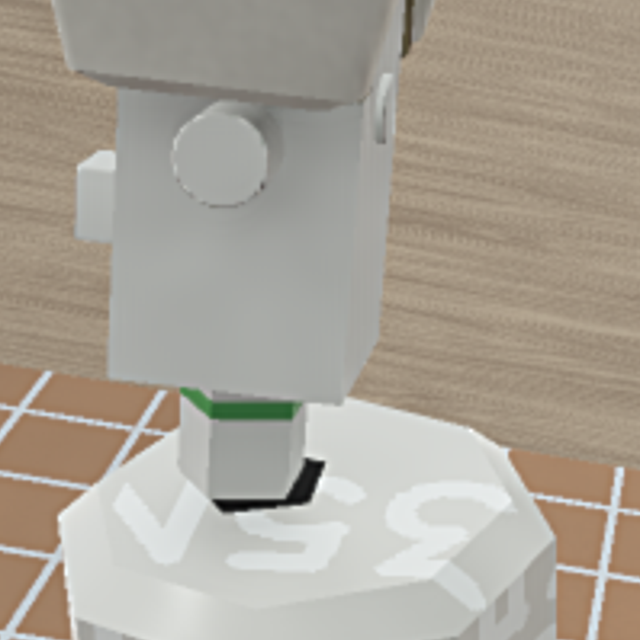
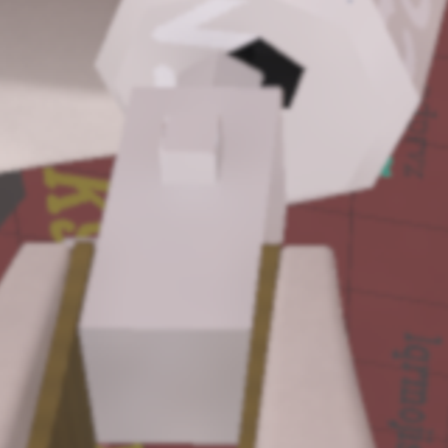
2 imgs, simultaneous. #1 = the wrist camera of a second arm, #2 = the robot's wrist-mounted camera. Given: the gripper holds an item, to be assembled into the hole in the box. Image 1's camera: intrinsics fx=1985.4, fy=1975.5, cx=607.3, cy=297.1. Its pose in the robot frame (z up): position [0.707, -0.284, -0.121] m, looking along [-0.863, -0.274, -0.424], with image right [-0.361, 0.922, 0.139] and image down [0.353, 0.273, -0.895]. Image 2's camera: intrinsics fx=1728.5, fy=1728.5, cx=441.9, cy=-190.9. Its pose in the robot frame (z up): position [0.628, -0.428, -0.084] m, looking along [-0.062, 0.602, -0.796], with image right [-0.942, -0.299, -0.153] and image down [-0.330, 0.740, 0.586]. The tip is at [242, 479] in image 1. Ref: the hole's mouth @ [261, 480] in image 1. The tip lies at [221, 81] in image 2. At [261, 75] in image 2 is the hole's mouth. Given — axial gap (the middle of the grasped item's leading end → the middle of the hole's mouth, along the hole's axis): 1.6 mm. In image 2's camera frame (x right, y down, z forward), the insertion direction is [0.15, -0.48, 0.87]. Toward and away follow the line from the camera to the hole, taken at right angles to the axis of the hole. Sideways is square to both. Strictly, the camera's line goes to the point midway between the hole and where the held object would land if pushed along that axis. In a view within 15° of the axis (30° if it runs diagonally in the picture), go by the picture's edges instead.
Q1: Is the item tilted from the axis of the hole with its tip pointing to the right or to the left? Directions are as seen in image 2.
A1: Left
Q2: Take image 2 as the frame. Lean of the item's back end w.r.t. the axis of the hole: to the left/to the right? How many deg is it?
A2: Right, 10°
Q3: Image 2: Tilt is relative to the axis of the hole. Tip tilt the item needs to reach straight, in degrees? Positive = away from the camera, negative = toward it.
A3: +2°
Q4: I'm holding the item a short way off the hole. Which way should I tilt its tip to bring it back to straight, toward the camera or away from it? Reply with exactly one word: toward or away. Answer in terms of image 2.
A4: away
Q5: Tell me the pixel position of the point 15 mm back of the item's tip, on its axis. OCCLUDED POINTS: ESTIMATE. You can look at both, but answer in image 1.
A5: [259, 199]
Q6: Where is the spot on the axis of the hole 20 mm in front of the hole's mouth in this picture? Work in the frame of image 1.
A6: [236, 126]
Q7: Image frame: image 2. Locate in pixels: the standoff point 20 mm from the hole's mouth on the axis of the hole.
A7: [191, 255]
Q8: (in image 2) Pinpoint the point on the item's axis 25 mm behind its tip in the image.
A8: [179, 345]
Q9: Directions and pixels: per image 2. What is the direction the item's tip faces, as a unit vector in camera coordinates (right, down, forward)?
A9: [0.00, -0.56, 0.83]
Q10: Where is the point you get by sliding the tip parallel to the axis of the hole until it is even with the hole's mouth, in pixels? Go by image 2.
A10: [226, 68]
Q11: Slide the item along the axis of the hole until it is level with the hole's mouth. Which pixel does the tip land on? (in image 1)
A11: [244, 506]
